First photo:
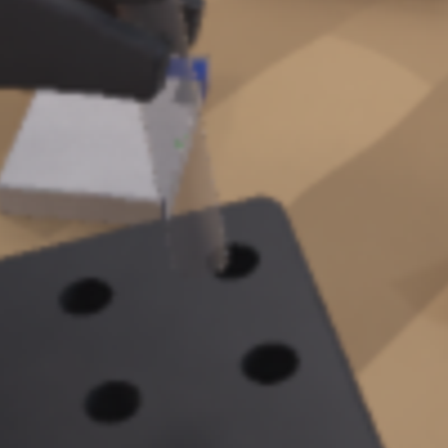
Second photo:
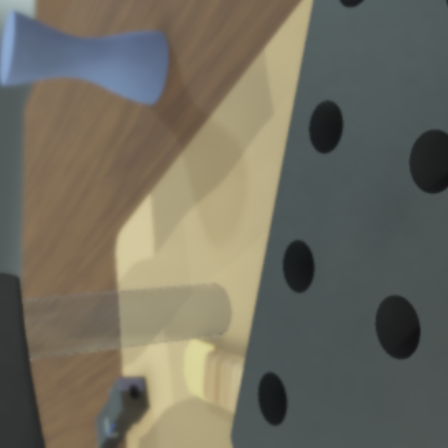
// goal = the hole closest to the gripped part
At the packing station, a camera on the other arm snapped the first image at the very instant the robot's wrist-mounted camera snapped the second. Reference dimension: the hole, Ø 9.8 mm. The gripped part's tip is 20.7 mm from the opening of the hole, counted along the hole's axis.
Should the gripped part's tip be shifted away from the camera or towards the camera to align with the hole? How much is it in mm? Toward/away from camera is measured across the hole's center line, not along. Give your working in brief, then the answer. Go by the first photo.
The first photo: tip at [201, 262], hole at [269, 363]
The second photo: tip at [219, 308], hole at [298, 266]
Let g be the gap along the axis, d the offset away from the first photo's camera, and s the offset to the right in the first photo
s ≈ -8.6 mm
In the first photo it looks 17.0 mm out along the axis: 0.7 g + 0.71 d + 0.02 s = 17.0
In the second photo it looks 7.2 mm across the axis (down is positive): 0.89 d - 0.46 s = 7.2
Solving: g = 20.8 mm, d = 3.6 mm
Answer: towards, 3.6 mm

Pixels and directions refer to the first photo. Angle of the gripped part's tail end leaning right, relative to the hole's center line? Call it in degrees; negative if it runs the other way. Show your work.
Tip at [201, 262]
30 mm back along its center line: [168, 101]
If it were straight, that would be at [176, 109]
The difference has a component of 6.6 px left
At about 6.93 px/mm, that's 6.6 / 6.93 = 1.0 mm
Its tail end leans asin(1.0 / 30) = 2° that way, so its tip points right
Answer: -2

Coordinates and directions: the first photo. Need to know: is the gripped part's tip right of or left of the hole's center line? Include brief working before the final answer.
Tip at [201, 262], hole at [269, 363]
Gap along the axis ≈ 20.7 mm
Pushed straight in, it lands at [216, 355]
Its miss has a component of 51.8 px left
Scale that way ≈ 6.06 px/mm
Offset = 51.8 / 6.06 = 8.5 mm
Answer: left

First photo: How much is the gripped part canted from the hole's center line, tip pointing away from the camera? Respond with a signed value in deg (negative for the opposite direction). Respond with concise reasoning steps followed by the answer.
Tip at [201, 262]
30 mm back along its center line: [168, 101]
If it were straight, that would be at [176, 109]
The difference has a component of 9.1 px away from the camera
At about 3.99 px/mm, that's 9.1 / 3.99 = 2.3 mm
Its tail end leans asin(2.3 / 30) = 4° that way, so its tip points towards the camera
Answer: -4
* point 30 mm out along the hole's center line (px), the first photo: [251, 224]
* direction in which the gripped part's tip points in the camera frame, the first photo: [0.15, 0.73, 0.67]
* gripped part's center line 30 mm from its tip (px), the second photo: [49, 326]
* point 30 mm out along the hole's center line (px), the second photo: [154, 263]
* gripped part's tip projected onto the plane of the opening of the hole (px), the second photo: [319, 307]
